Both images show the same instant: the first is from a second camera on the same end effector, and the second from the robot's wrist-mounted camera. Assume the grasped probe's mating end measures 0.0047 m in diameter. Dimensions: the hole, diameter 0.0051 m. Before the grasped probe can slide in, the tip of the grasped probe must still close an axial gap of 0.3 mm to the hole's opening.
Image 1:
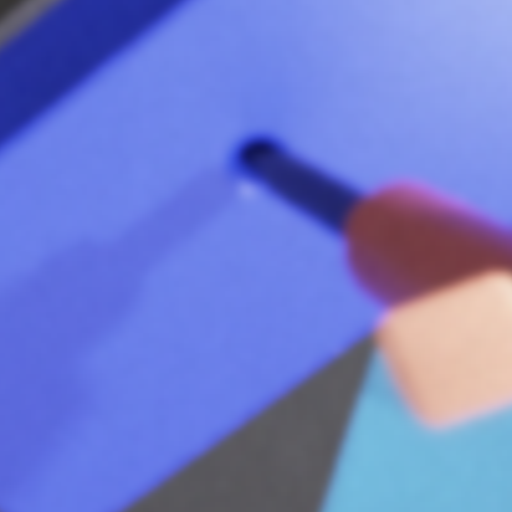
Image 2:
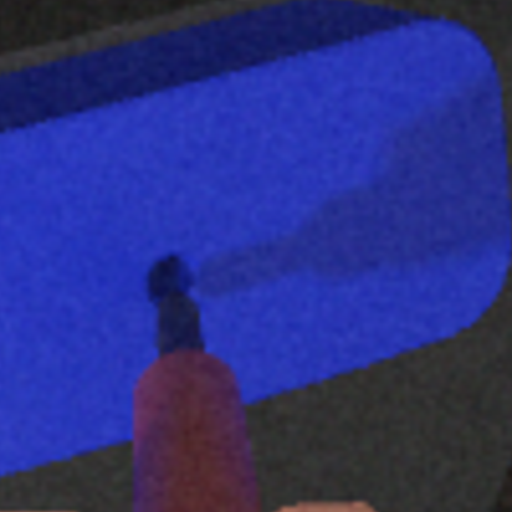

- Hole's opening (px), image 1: (259, 165)
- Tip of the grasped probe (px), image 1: (256, 158)
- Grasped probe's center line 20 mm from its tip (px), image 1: (350, 213)
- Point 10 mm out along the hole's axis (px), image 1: (275, 214)
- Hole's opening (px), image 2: (174, 281)
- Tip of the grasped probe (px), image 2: (174, 290)
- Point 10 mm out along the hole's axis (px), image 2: (209, 309)
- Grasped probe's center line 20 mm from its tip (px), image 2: (182, 362)
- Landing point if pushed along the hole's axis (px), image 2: (173, 290)
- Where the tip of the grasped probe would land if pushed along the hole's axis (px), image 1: (256, 157)

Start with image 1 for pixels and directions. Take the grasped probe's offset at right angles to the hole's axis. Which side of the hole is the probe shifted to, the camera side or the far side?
The camera side, 1 mm.

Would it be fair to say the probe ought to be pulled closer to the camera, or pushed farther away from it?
pushed

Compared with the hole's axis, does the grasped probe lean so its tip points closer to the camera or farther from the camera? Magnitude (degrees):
7° farther

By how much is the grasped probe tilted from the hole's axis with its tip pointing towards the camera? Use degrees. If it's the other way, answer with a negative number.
-7

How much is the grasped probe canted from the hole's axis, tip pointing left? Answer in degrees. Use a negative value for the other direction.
+18

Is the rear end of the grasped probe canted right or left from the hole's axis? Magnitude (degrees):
18° right
